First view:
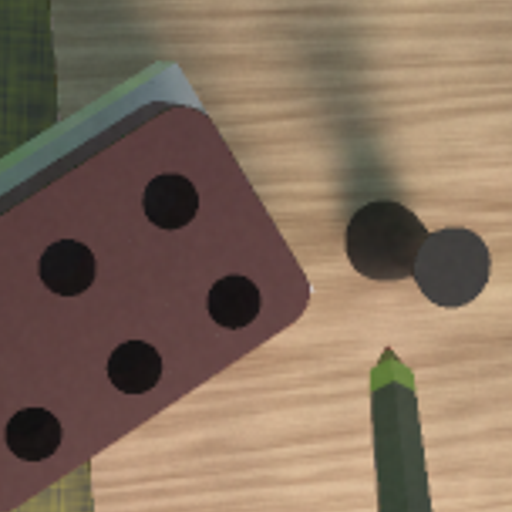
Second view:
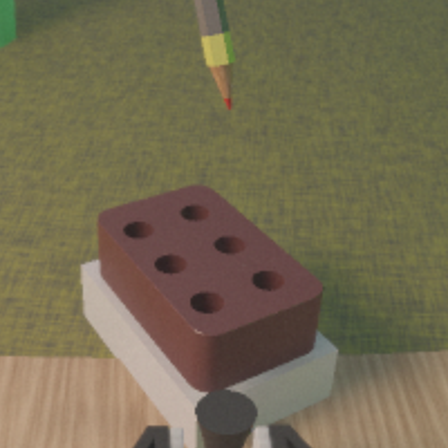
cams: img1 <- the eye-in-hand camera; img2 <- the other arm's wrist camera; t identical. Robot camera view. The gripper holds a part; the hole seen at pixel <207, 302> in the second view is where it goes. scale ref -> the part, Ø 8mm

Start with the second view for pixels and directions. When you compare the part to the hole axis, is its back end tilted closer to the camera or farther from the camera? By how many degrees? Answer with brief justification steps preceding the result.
If it were straight, the part would be seen about 65° from end-on
It's seen about 80° from end-on
Its back end leans 80 - 65 = 15° farther from the camera, so its leading end points closer to the camera
So: 15° farther
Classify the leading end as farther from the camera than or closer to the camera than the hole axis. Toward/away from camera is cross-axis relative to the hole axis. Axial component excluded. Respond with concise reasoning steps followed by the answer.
The second view: leading end at (229, 109), hole at (207, 302)
The first view: leading end at (387, 348), hole at (234, 302)
Let g be the gap along the axis, d the offset away from the second view's camera, and s the offset to the right in the second view
s ≈ 4.3 mm
In the second view it looks 54.1 mm out along the axis: 0.78 g + 0.63 d - 0.01 s = 54.1
In the first view it looks 25.3 mm out along the axis: 0.27 g - 0.79 d - 0.55 s = 25.3
Solving: g = 76.6 mm, d = -8.9 mm
So: Closer
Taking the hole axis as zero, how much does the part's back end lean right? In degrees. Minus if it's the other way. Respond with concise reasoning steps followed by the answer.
Leading end at (229, 109)
30 mm back along its center line: (209, 4)
If it were straight, that would be at (234, 7)
The difference has a component of 25.0 px left
At about 3.69 px/mm, that's 25.0 / 3.69 = 6.8 mm
Its back end leans asin(6.8 / 30) = 13° that way, so its leading end points right
So: -13
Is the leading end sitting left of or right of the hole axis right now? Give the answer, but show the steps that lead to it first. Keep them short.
Leading end at (229, 109), hole at (207, 302)
Gap along the axis ≈ 76.7 mm
Pushed straight in, it lands at (219, 320)
Its miss has a component of 12.8 px right
Scale that way ≈ 2.98 px/mm
Offset = 12.8 / 2.98 = 4.3 mm
So: Right
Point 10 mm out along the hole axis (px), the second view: (208, 279)
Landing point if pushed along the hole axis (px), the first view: (275, 282)
